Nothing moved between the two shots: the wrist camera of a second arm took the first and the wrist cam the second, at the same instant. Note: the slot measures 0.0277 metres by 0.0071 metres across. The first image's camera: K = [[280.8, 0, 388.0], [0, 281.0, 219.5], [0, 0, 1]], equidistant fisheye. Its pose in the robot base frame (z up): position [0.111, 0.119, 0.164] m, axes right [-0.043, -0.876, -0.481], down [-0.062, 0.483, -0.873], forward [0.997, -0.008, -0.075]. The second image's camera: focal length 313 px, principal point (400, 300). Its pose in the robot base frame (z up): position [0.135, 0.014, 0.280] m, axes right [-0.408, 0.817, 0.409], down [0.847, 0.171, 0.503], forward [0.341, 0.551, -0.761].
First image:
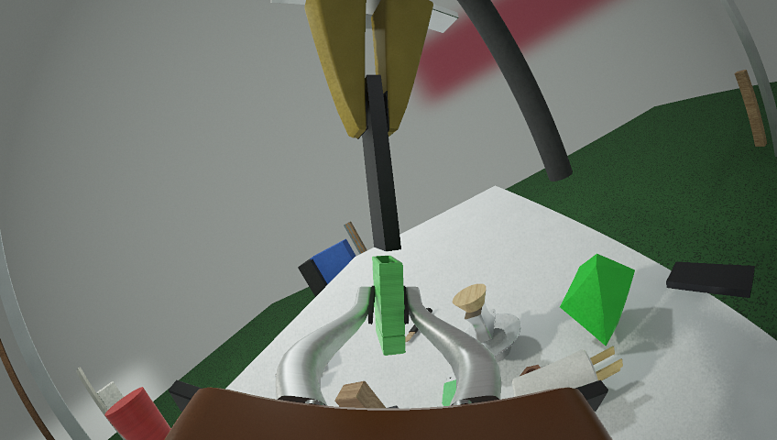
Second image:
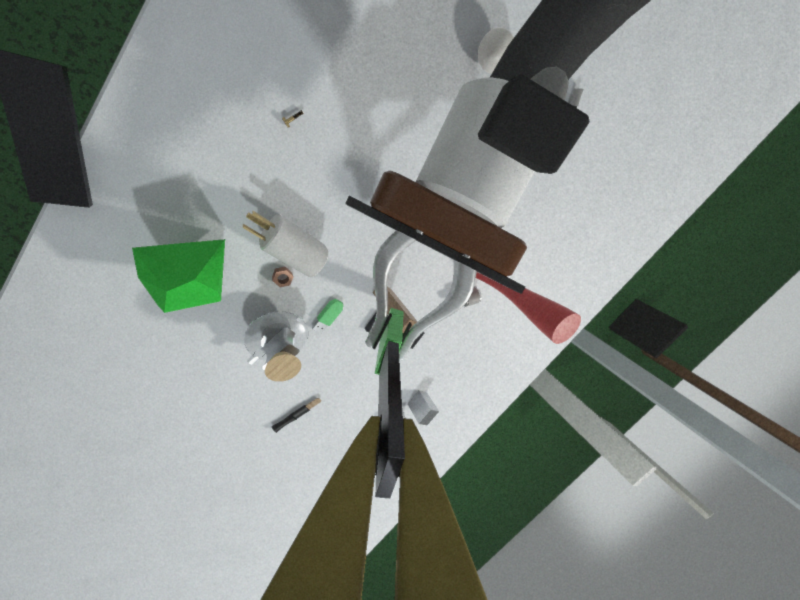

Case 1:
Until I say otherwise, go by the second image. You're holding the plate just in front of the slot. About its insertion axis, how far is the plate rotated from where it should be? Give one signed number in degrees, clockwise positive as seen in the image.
-4°

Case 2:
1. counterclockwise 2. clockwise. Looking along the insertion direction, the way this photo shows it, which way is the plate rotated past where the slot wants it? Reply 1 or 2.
1

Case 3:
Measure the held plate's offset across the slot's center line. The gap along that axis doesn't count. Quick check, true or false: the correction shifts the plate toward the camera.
False

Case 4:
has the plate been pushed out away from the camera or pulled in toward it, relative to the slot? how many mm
pulled in toward the camera, 3.5 mm

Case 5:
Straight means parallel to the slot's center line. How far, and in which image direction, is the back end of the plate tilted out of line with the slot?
4° to the right

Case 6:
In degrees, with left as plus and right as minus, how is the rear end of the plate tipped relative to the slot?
-4°

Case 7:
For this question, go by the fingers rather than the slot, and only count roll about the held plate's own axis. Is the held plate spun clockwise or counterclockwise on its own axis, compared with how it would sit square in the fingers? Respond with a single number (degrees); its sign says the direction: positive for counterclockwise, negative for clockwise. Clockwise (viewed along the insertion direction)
-9
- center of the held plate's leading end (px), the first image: (386, 248)
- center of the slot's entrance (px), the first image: (385, 258)
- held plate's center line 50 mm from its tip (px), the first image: (374, 142)
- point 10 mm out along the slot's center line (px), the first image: (384, 237)
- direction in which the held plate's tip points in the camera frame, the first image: [0.11, 0.99, -0.01]
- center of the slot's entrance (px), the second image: (387, 358)
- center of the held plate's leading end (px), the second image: (388, 359)
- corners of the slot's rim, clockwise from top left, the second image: (388, 340), (399, 343), (386, 375), (376, 373)
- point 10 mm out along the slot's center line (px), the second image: (386, 368)
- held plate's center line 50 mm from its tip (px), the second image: (389, 422)
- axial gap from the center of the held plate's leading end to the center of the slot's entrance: 5.3 mm
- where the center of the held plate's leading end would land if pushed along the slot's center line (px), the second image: (389, 354)
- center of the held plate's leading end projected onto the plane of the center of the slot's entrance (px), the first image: (386, 259)
